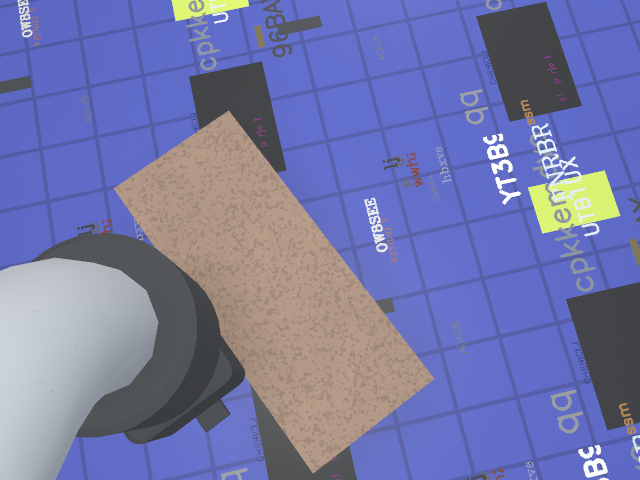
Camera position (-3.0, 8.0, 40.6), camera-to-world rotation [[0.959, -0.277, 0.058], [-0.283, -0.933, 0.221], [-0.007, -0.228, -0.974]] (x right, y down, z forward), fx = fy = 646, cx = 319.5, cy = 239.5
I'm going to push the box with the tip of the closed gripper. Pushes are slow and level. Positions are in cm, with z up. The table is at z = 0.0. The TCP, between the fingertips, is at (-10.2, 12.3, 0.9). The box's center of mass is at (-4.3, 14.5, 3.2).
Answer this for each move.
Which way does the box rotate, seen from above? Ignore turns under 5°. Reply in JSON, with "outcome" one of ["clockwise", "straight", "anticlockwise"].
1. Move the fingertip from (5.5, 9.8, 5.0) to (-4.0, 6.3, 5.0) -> {"outcome": "clockwise"}
